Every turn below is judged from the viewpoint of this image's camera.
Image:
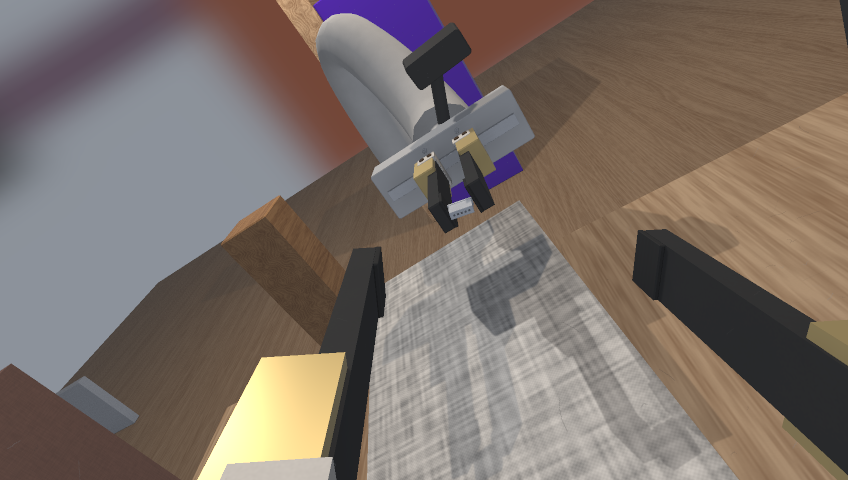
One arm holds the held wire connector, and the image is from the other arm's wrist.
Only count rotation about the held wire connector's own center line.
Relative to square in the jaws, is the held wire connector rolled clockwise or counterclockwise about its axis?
clockwise
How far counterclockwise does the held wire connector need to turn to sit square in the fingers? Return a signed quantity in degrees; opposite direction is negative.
12
